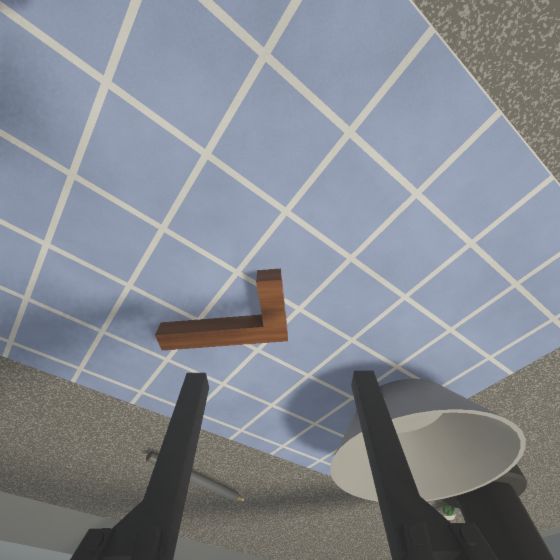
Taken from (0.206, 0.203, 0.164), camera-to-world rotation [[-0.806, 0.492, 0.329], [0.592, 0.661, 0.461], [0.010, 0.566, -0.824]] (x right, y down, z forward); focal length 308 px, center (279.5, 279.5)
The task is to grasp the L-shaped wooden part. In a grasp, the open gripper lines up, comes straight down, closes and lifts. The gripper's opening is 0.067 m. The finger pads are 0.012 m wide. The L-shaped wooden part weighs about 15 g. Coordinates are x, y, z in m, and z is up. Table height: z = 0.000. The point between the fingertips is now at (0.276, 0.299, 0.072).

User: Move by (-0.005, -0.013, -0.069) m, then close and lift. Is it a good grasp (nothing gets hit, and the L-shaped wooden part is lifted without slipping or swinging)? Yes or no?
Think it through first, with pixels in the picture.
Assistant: Open fingertips: (219, 275) and (326, 274)
Their height above the table: 0.003 m
Way in: clear.
The fingers overlap it by 0.009 m from their tips.
Width at the pads: 0.014 m
Once gripped, the pads press on it head-on.
Weight: about 15 g
Center of mass: (236, 322), 0.043 m horizontally from the middle of where it's gripped
The pads can hold that.
Answer: Yes

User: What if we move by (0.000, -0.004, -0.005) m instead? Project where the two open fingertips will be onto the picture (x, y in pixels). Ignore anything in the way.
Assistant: (202, 368) and (344, 366)

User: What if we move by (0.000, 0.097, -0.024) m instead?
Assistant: (315, 424) and (414, 422)
